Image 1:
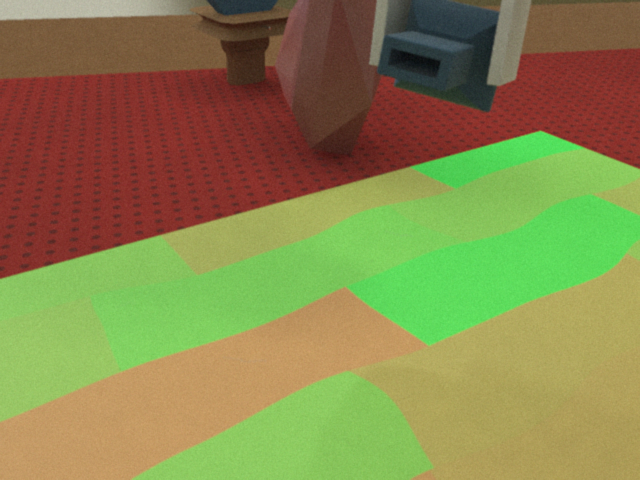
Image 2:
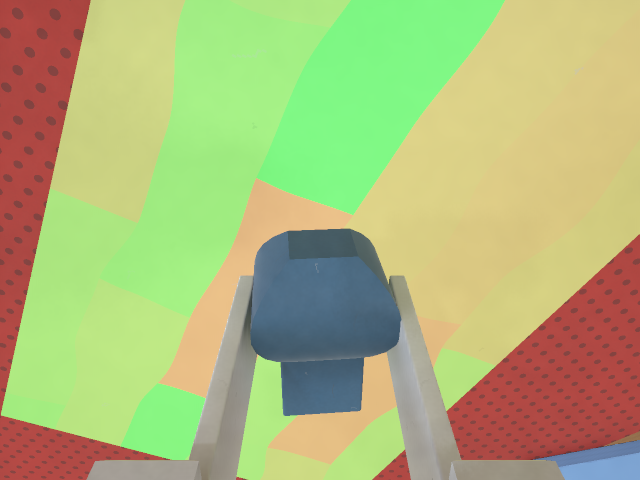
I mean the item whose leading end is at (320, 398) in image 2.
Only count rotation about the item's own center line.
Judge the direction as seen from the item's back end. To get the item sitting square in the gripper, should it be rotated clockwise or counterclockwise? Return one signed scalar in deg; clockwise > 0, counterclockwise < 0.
5
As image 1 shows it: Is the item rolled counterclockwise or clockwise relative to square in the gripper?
clockwise
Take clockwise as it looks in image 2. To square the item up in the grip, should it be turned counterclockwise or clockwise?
clockwise
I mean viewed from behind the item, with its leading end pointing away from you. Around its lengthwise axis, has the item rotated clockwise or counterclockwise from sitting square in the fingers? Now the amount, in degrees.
counterclockwise, 5 deg
